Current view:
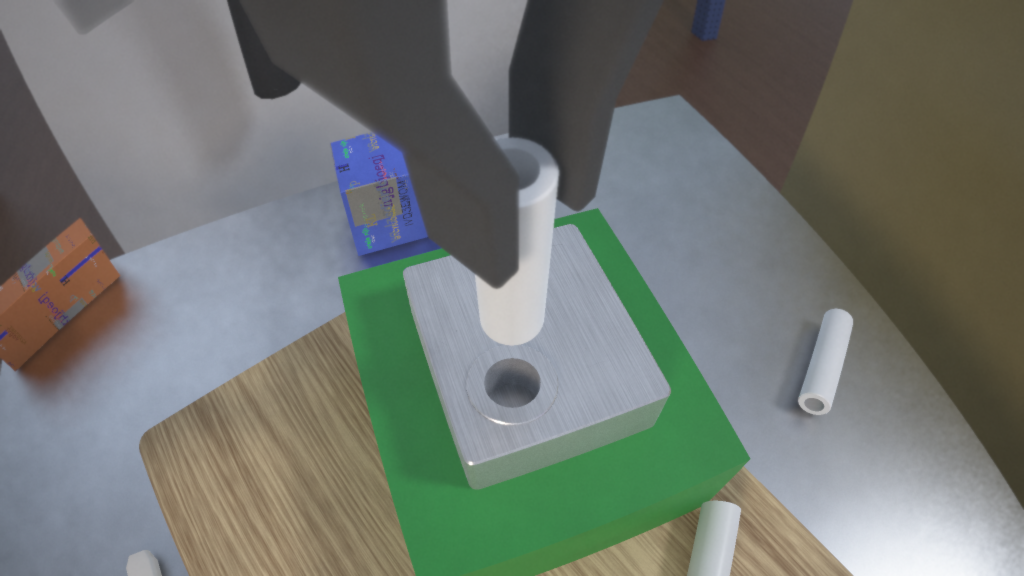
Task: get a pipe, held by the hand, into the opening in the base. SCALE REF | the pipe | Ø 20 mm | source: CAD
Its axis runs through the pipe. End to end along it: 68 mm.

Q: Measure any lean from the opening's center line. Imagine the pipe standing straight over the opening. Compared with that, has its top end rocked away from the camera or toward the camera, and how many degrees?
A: Toward the camera, 8.0 degrees.
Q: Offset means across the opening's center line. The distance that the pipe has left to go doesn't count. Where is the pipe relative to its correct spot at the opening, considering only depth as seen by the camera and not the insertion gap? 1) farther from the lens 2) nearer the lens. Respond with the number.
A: 1
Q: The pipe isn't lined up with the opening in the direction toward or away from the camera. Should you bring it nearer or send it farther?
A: Nearer
